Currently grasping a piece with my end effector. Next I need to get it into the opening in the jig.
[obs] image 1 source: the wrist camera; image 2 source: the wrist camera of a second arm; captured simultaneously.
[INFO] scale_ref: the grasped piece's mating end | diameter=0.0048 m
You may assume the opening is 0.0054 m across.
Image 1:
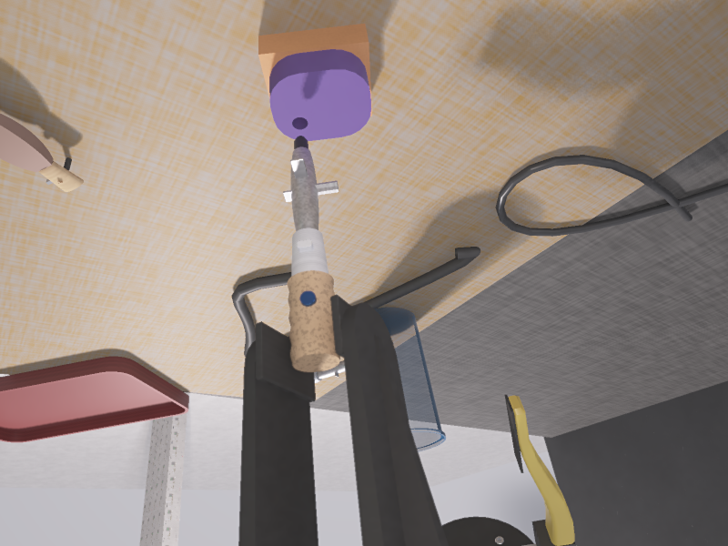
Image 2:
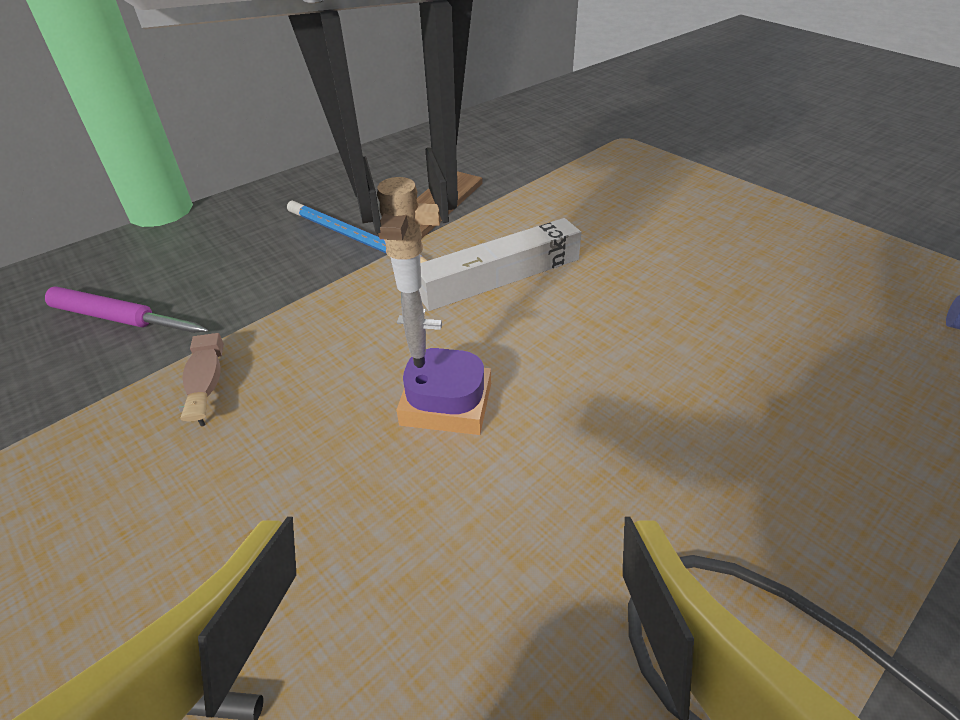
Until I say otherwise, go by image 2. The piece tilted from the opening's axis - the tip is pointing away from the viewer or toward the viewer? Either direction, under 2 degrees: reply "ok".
ok
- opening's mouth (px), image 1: (300, 123)
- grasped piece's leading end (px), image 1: (300, 139)
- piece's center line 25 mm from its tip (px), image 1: (304, 196)
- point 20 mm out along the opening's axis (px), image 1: (303, 166)
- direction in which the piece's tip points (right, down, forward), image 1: [-0.11, -0.84, 0.53]
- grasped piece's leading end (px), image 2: (419, 365)
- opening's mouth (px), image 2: (421, 379)
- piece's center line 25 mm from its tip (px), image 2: (413, 318)
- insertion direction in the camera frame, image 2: [0.02, 0.72, 0.70]
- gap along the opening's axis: 8.0 mm
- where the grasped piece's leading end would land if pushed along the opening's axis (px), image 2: (421, 378)
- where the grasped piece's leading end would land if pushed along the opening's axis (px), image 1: (299, 122)
